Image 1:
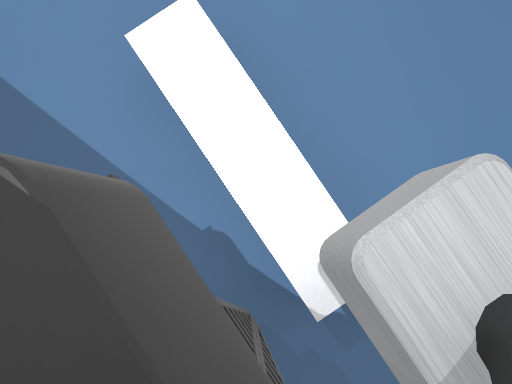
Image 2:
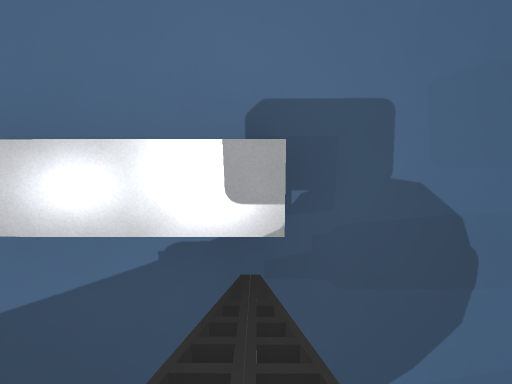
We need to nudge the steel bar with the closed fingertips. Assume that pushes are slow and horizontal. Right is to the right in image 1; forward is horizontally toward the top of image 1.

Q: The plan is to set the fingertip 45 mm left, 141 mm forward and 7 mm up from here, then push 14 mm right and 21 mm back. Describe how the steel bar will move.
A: It slides along with almost no turn.
